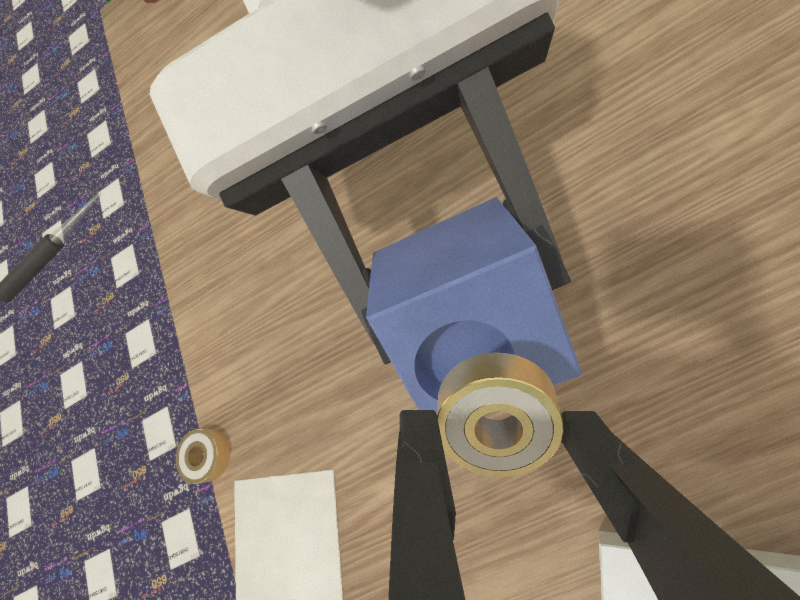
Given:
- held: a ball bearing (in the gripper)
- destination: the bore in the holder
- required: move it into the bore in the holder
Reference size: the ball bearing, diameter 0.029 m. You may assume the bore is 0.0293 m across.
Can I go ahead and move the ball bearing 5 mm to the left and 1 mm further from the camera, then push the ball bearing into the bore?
Not yet. Swing the ball bearing's tail end 8 degrees to the right and 2 degrees further from the camera, pivoting on its leading end. Then make that move, and slide it straight in.
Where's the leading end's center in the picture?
(496, 402)
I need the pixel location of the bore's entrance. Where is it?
(464, 364)
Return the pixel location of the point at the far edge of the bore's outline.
(475, 403)
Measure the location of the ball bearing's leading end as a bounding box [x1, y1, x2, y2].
[438, 352, 556, 447]
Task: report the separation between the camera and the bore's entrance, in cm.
14.2 cm
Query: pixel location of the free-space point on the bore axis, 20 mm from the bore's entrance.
(475, 408)
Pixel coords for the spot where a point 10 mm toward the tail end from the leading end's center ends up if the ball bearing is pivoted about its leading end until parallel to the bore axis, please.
(504, 429)
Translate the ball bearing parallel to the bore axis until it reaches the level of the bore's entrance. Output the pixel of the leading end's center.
(481, 356)
